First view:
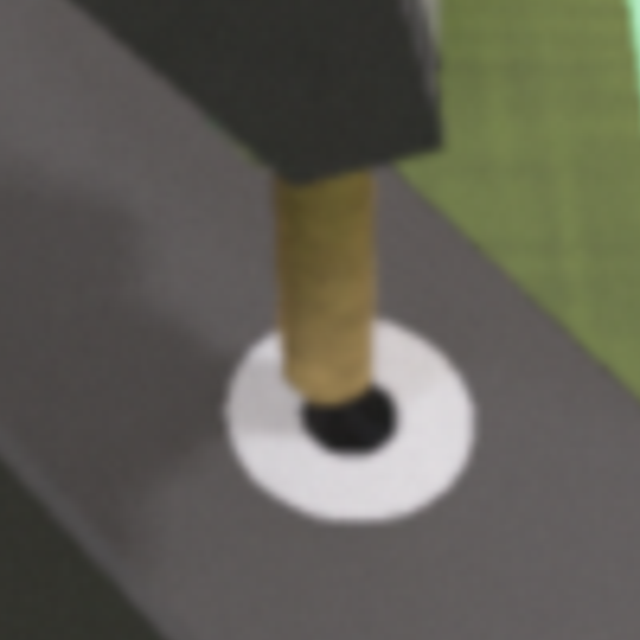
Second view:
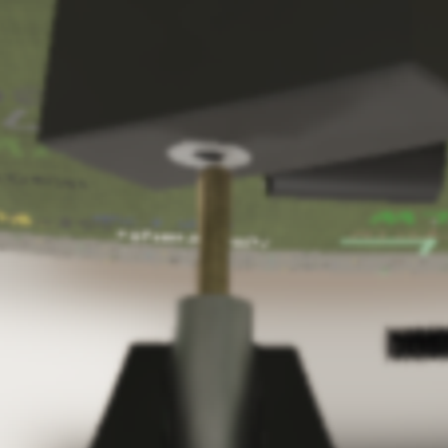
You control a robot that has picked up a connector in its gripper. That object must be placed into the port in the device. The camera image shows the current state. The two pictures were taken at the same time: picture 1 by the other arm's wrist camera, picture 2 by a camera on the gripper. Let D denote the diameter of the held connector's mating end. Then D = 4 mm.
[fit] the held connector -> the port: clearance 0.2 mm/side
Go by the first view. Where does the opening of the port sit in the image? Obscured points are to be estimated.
[349, 416]
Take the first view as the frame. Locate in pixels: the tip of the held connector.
[328, 372]
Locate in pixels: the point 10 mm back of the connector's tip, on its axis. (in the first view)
[323, 220]
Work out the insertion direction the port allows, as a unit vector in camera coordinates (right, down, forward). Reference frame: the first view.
[-0.06, 0.71, 0.70]
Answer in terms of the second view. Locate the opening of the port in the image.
[209, 155]
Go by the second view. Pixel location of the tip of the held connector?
[215, 167]
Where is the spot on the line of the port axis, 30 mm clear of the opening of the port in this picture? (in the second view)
[198, 388]
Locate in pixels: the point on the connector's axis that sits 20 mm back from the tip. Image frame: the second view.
[213, 319]
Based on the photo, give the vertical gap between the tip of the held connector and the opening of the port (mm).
2 mm
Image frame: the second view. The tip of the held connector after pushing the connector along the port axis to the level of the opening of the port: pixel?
[216, 153]
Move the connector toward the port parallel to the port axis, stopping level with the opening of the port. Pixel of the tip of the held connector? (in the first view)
[324, 398]
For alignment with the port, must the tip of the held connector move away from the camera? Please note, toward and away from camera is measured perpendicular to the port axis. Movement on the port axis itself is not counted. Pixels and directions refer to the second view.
Yes
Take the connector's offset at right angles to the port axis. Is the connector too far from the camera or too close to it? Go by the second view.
Too close to the camera, by 1 mm.
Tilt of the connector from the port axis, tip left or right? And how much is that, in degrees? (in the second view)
Left, 1.5°
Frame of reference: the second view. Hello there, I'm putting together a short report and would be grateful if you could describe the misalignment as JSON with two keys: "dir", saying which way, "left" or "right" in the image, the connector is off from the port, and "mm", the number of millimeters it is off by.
{"dir": "right", "mm": 1}
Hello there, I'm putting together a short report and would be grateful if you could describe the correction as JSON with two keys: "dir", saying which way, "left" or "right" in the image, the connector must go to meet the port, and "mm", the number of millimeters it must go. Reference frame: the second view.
{"dir": "left", "mm": 1}
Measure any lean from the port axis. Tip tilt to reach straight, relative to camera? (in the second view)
5.9° toward the camera.
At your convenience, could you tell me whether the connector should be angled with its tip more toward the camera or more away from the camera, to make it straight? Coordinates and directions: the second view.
Toward
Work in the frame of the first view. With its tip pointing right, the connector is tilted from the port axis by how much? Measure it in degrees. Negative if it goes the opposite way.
6.1
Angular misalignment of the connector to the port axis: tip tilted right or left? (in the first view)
Right
